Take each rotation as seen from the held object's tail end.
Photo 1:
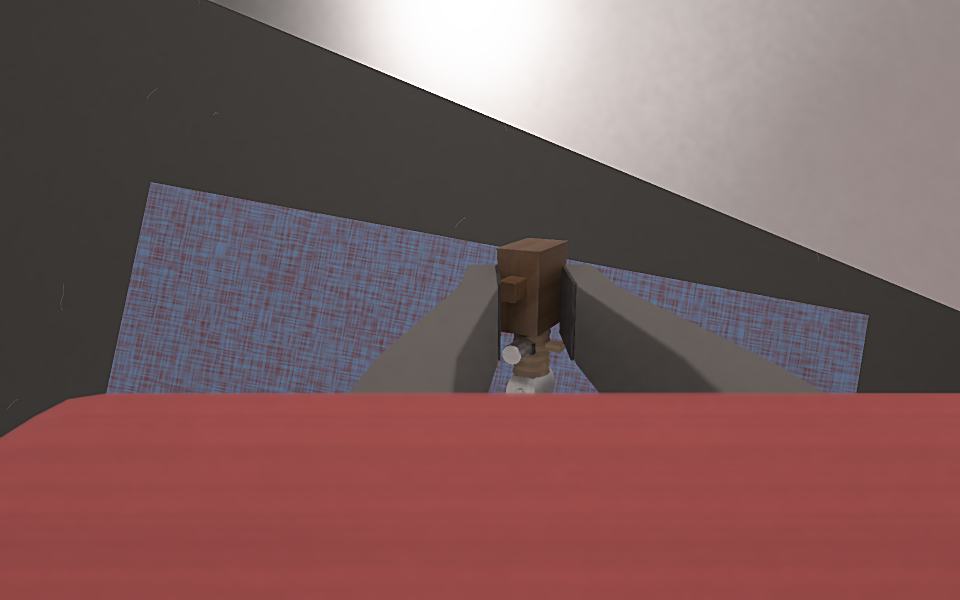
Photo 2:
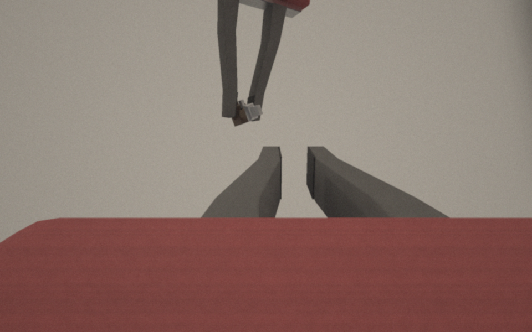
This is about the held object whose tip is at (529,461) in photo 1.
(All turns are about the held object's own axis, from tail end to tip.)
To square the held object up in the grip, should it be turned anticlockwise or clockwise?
anticlockwise
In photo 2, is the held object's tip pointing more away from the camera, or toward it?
toward
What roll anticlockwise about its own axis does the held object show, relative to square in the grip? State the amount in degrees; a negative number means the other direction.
-28
